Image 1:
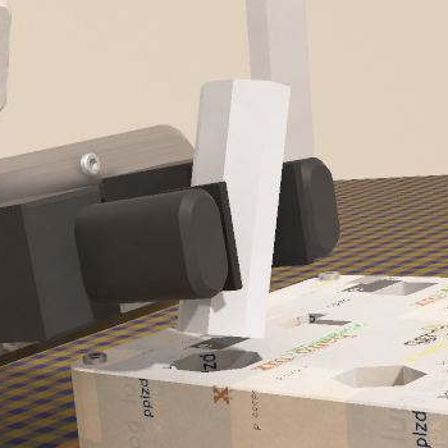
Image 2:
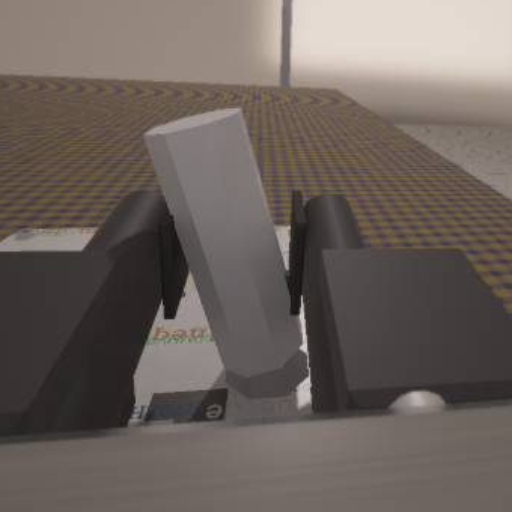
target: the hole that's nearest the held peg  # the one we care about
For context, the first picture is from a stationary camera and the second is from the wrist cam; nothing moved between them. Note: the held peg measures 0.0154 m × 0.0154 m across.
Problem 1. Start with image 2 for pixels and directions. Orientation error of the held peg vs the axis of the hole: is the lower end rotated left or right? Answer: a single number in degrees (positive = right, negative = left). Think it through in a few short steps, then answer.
Lower end at (264, 344)
30 mm back along its center line: (221, 206)
If it were straight, that would be at (267, 201)
The difference has a component of 46.1 px left
At about 5.69 px/mm, that's 46.1 / 5.69 = 8.1 mm
Its top leans asin(8.1 / 30) = 16° that way, so its lower end points right
So: +16
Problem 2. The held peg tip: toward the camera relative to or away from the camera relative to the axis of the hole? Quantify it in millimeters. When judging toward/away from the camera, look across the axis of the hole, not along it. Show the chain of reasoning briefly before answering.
Image 2: lower end at (264, 344), hole at (267, 366)
Image 1: lower end at (219, 334), hole at (217, 360)
Let g be the gap along the axis, d the offset away from image 2's camera, and s the offset to the right in image 2
s ≈ -0.8 mm
In image 2 it looks 4.0 mm out along the axis: 0.76 g + 0.64 d = 4.0
In image 1 it looks 4.9 mm out along the axis: 0.97 g - 0.15 d - 0.19 s = 4.9
Solving: g = 5.0 mm, d = 0.4 mm
So: 0.4 mm away
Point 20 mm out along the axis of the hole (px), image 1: (208, 256)
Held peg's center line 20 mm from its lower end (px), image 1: (230, 228)
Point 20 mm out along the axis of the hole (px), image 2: (269, 276)
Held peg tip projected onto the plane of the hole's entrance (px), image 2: (263, 365)
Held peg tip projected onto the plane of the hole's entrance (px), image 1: (221, 359)
